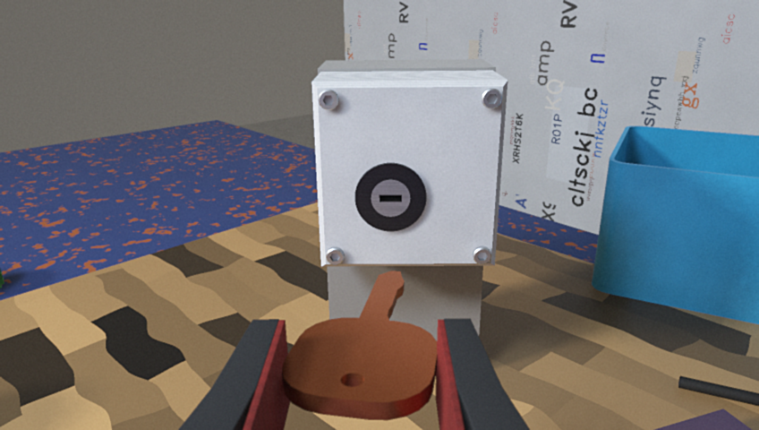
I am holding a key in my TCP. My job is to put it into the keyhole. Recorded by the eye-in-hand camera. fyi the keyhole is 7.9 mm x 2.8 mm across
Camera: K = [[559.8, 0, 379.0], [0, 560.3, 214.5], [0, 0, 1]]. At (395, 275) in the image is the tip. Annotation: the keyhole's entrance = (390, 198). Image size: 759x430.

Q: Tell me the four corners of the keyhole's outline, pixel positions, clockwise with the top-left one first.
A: (379, 194), (402, 194), (402, 202), (379, 202)

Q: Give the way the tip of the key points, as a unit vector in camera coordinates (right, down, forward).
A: [0.18, -0.30, 0.94]

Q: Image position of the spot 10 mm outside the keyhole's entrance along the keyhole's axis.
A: (390, 208)

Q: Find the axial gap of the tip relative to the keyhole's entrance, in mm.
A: 59.6 mm

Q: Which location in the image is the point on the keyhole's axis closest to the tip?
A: (393, 276)

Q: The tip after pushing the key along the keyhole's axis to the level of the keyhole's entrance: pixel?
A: (392, 197)

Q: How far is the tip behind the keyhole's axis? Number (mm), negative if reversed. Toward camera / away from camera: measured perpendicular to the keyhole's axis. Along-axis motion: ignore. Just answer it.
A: -0.3

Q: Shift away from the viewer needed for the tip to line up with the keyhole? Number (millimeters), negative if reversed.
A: 0.3

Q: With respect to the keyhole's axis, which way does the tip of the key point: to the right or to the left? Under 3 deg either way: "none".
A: right

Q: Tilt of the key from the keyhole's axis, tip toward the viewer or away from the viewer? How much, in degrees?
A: away, 3 deg

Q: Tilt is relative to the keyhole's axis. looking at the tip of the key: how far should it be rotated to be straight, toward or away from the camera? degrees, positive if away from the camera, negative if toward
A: -3°

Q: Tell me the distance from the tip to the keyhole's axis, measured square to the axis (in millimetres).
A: 0.7 mm
